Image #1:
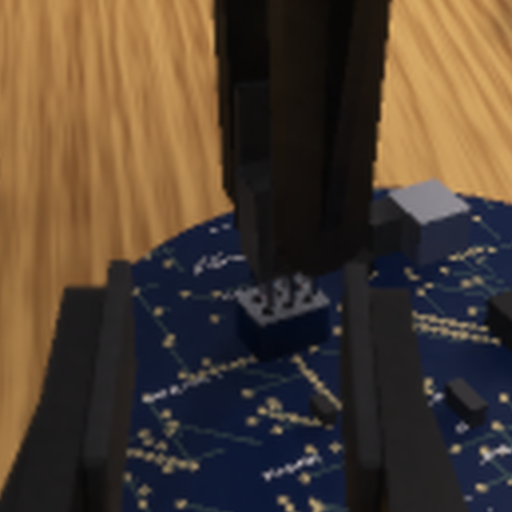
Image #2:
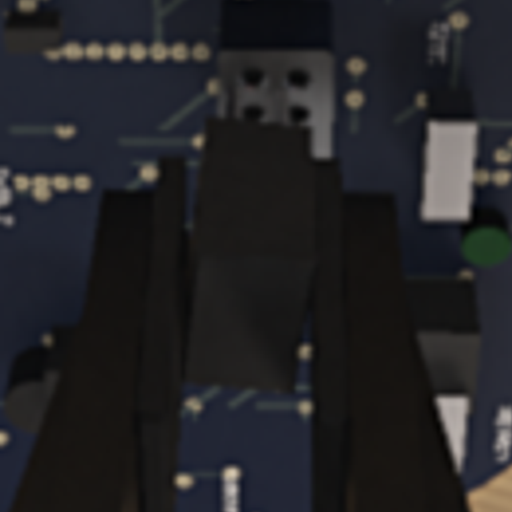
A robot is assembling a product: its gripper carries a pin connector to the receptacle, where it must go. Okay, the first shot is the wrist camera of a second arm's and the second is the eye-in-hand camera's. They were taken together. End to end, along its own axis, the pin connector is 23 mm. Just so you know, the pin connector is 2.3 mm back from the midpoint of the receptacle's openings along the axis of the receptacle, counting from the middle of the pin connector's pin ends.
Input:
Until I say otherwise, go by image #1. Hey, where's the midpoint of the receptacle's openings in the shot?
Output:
(282, 298)

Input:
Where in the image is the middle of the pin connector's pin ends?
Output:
(288, 293)

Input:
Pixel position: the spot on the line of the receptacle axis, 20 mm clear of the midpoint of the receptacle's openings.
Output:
(284, 191)

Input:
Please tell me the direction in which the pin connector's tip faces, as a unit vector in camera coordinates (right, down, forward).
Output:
[0.06, 0.85, 0.52]

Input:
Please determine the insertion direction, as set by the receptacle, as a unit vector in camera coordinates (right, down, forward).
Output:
[-0.01, 0.87, 0.49]

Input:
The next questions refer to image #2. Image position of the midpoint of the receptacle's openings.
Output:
(275, 115)

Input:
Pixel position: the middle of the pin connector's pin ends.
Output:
(251, 133)

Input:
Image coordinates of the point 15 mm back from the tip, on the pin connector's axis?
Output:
(248, 252)

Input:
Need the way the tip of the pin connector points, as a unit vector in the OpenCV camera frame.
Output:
[0.01, -0.48, 0.88]

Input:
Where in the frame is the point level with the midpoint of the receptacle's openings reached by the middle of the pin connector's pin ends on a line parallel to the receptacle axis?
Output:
(252, 115)

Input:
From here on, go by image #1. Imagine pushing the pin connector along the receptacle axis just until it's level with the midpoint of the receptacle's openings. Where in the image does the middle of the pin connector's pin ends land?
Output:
(287, 304)

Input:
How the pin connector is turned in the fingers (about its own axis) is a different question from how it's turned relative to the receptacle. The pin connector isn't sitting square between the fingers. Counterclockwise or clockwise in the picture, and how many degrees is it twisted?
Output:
Clockwise, 6.4°

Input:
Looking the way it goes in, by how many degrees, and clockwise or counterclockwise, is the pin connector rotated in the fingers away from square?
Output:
It's rotated 6.4° clockwise away from square.

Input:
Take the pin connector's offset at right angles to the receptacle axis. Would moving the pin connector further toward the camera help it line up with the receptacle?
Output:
No

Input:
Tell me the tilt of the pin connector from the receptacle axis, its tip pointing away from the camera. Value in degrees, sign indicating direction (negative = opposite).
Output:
2.0

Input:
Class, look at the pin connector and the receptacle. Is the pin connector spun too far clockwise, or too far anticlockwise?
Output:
clockwise

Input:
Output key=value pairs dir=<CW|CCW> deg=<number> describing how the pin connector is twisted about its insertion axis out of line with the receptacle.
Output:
dir=CW deg=6.4

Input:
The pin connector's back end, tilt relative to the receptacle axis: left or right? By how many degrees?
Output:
3.5° left
